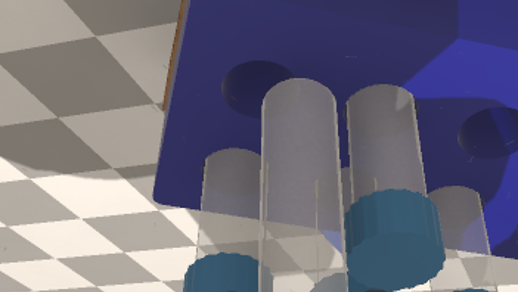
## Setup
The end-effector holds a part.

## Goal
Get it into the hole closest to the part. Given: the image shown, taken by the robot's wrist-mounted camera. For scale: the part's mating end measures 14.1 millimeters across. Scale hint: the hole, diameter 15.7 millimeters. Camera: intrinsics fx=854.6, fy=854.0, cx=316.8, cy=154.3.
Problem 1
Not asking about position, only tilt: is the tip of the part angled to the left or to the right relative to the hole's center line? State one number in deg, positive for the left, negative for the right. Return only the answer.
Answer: +1

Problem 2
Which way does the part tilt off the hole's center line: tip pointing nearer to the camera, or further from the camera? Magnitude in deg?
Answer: 0°

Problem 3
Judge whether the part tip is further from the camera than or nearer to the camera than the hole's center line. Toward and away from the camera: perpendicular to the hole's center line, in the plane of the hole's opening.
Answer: nearer

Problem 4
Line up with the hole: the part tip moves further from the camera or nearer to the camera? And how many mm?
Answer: further, 4.3 mm
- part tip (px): (299, 103)
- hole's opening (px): (260, 90)
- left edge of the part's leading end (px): (266, 102)
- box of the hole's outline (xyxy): [221, 60, 299, 118]
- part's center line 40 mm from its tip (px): (302, 275)
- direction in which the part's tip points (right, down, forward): [-0.03, -0.73, 0.69]
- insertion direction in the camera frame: [-0.02, -0.73, 0.69]
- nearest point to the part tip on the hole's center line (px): (259, 118)
